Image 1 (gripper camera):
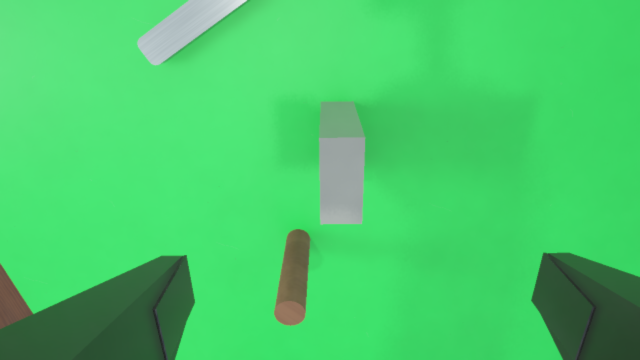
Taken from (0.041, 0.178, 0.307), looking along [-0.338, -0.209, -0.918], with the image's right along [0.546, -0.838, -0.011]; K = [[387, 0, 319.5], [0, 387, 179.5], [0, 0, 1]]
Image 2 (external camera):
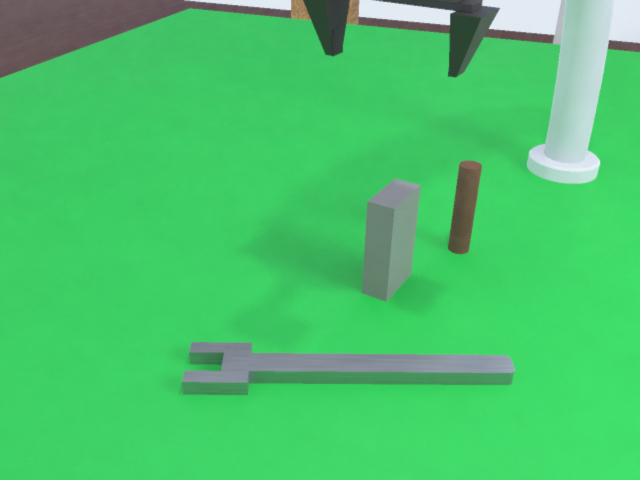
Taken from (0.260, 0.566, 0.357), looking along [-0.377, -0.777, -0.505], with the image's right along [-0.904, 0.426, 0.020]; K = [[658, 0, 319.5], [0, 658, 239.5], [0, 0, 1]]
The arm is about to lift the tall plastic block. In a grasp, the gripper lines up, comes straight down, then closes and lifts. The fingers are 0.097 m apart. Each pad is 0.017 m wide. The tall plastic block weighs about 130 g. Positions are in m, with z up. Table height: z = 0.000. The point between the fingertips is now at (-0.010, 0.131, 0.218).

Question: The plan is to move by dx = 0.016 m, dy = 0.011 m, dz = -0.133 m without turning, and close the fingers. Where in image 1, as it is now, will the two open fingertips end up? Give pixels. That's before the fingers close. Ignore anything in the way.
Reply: (258, 106) and (426, 104)

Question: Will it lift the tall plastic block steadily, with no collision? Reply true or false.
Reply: false

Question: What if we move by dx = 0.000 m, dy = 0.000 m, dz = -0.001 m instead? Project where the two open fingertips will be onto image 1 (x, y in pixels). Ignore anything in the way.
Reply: (192, 276) and (534, 273)

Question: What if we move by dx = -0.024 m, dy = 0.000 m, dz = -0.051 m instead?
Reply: (205, 240) and (433, 239)

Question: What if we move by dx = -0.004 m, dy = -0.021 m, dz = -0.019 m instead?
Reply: (259, 281) and (544, 279)
